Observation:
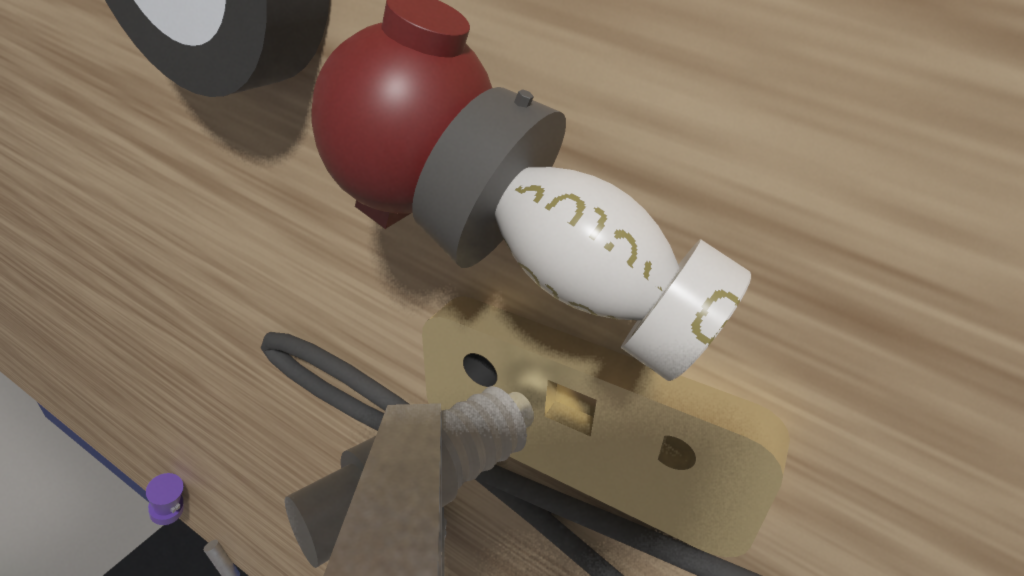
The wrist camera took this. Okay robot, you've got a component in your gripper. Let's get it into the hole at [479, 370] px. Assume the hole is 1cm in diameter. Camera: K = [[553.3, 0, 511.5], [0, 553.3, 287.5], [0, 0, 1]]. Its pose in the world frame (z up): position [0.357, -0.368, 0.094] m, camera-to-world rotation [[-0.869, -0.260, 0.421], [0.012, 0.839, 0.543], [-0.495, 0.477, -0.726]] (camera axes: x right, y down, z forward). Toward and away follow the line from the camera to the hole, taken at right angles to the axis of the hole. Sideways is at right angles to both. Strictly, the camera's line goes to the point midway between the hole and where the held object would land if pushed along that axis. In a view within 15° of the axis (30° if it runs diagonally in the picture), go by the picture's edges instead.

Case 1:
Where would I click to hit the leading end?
[521, 408]
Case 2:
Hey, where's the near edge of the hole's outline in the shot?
[487, 359]
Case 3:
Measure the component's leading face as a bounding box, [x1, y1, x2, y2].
[509, 392, 533, 425]
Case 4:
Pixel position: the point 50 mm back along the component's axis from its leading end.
[318, 522]
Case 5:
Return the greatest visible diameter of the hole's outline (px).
41 px
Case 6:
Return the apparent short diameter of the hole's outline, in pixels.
26 px
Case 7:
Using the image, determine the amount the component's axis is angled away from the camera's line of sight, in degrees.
57°
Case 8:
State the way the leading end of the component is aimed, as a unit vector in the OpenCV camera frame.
[0.74, -0.28, 0.61]
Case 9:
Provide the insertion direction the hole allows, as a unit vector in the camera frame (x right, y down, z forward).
[0.49, -0.48, 0.73]
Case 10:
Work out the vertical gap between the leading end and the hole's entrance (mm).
2.2 mm
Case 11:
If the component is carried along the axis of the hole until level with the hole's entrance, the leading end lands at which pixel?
[526, 402]
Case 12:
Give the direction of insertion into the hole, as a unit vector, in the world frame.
[0.00, 0.00, -1.00]
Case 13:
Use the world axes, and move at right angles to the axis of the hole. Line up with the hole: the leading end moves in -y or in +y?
-y
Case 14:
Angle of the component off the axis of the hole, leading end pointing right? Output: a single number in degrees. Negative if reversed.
+19
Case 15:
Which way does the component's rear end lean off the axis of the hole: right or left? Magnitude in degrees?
left, 19°
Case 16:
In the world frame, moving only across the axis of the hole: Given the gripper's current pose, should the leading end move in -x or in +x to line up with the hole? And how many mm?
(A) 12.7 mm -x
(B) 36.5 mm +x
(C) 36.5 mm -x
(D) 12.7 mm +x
D
